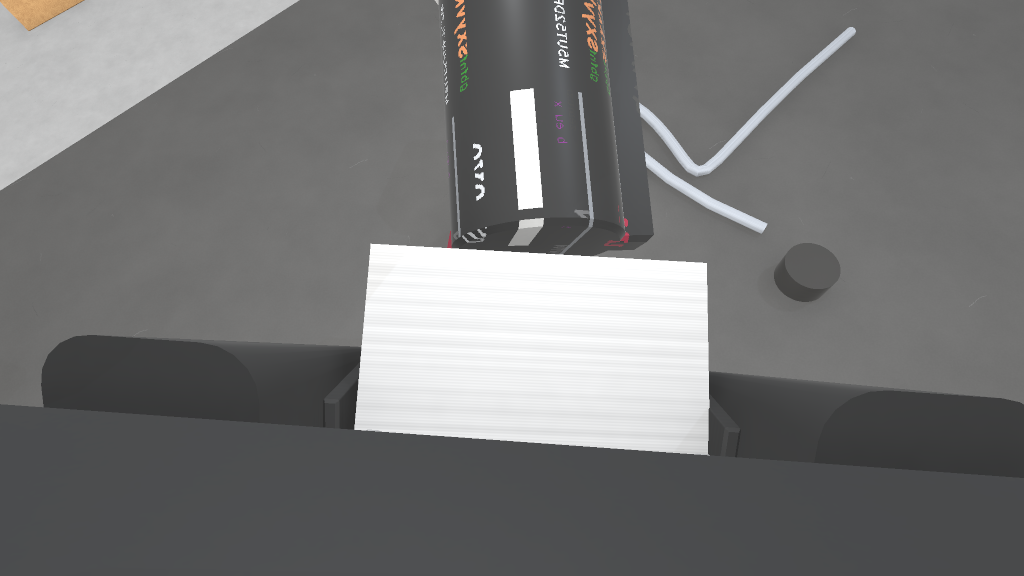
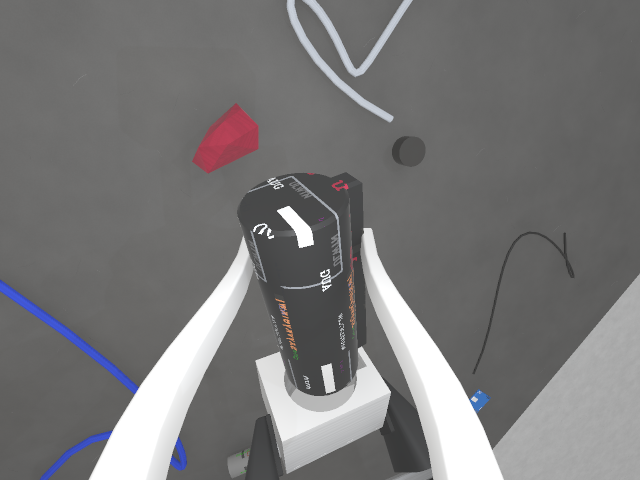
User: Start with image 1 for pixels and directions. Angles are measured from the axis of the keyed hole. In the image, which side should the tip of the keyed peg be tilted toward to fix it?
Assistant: Left
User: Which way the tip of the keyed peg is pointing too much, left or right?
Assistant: It points too much to the right.
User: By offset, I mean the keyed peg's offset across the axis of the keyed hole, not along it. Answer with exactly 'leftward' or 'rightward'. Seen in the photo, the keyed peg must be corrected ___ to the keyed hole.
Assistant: leftward
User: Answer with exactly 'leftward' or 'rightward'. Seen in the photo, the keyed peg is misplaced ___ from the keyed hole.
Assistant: rightward
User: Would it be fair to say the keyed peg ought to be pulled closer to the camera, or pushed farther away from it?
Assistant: pulled
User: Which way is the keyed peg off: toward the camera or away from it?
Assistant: Away from the camera, 3.0 mm.
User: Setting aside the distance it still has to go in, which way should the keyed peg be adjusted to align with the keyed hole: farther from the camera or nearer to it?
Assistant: Nearer
